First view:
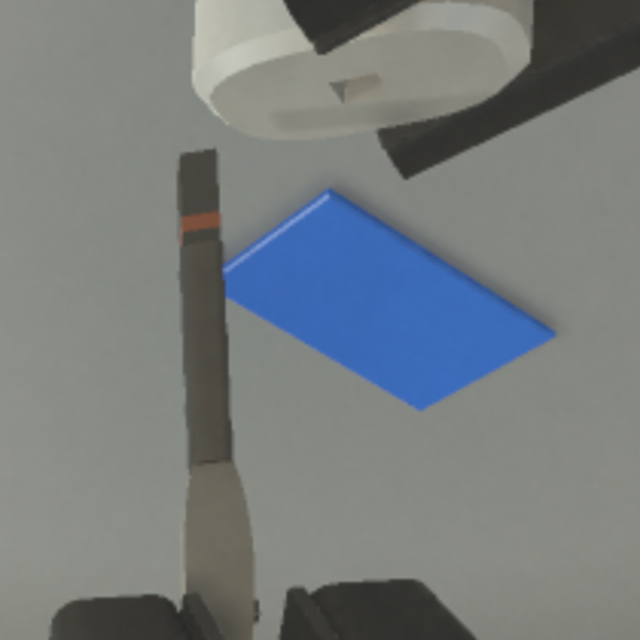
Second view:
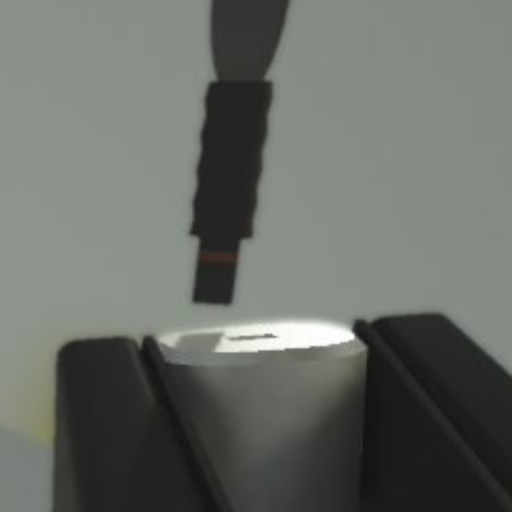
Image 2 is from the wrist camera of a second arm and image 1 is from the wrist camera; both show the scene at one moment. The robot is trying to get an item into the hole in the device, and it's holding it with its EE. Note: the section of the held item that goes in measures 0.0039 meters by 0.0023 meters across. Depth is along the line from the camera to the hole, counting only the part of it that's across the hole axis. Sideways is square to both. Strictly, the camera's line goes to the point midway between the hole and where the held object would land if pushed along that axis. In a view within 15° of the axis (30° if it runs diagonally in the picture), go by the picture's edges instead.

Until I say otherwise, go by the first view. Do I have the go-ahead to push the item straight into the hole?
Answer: Not yet. Swing the item's tail end 5 degrees left and 6 degrees farther from the camera, pivoting on its leading end. Turn it 20 degrees counterclockwise, as seen from its tail end. Shift the item 10 mm right and 3 mm closer to the camera. Then slide it straight in.
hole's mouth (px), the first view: (360, 89)
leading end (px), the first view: (196, 163)
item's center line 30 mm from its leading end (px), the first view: (217, 606)
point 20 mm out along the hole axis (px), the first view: (342, 414)
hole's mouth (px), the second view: (251, 337)
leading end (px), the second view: (212, 302)
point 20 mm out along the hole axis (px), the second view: (257, 110)
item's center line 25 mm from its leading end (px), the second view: (246, 33)
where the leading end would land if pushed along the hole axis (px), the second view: (211, 325)
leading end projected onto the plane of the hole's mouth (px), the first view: (197, 127)
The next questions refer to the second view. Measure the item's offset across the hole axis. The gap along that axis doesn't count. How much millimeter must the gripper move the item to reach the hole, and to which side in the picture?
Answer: 4 mm to the right
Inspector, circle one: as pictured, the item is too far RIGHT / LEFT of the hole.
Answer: Left
